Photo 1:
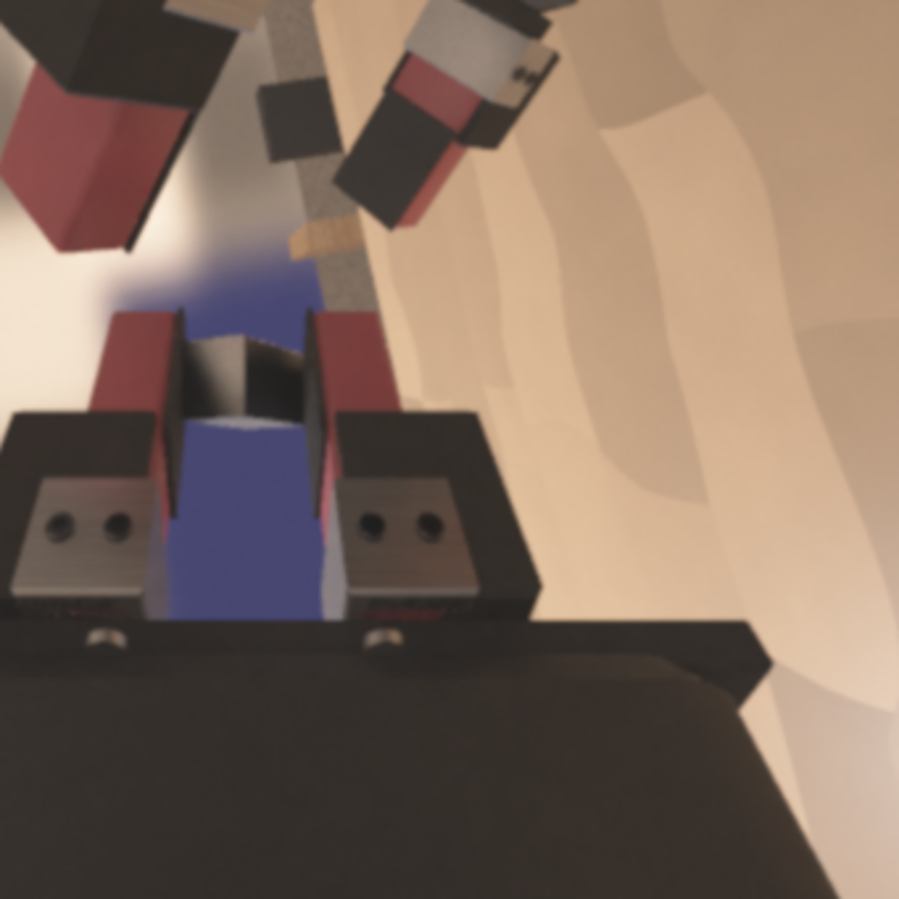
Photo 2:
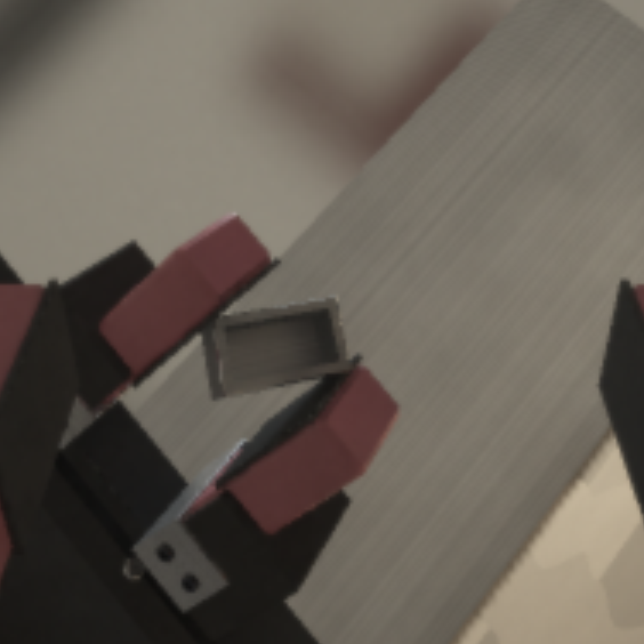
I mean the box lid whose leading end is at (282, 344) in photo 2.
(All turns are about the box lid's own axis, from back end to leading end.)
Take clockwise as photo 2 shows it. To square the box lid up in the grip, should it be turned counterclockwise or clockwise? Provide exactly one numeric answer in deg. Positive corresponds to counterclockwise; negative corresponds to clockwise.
+31

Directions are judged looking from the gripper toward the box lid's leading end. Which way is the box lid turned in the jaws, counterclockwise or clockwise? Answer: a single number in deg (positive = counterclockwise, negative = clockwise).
+31

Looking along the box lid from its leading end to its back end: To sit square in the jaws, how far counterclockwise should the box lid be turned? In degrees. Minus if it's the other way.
+31

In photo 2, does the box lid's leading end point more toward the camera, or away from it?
toward

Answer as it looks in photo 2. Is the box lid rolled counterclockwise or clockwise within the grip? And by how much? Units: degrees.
clockwise, 31 degrees
